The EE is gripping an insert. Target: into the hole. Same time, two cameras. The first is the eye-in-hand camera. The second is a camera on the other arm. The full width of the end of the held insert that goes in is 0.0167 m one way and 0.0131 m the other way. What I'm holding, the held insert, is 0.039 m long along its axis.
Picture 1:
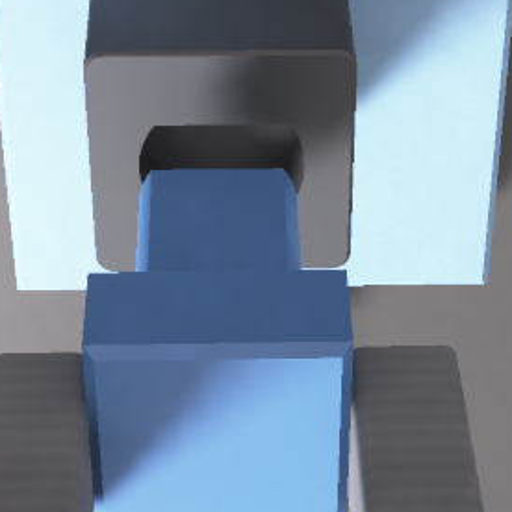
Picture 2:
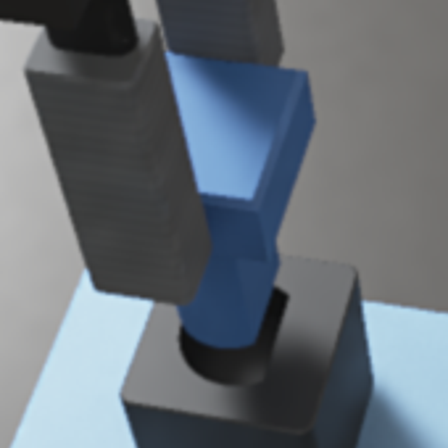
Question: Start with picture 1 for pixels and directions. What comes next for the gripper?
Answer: It's lined up and straight, so slide it straight in.
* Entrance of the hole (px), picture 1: [222, 167]
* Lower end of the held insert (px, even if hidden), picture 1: [218, 202]
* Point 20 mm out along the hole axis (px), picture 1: [224, 277]
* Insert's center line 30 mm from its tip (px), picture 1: [219, 386]
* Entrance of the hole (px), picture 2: [240, 331]
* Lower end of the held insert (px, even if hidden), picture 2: [236, 300]
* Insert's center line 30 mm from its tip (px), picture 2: [205, 166]
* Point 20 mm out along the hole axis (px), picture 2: [221, 248]
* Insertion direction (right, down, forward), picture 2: [0.08, 0.72, 0.69]
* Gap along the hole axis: 7 mm
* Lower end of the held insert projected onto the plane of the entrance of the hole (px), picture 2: [242, 329]
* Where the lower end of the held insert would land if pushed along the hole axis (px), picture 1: [217, 166]
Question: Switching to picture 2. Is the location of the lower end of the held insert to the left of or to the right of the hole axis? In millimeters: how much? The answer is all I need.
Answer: 0 mm
